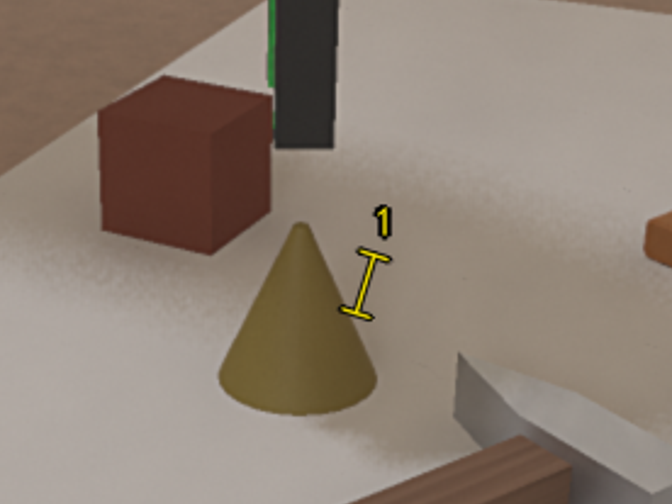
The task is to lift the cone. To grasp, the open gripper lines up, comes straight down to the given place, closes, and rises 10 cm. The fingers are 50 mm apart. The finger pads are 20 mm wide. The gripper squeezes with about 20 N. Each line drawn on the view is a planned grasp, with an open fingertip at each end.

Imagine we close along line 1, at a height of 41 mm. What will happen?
The fingers miss it, and close on air.
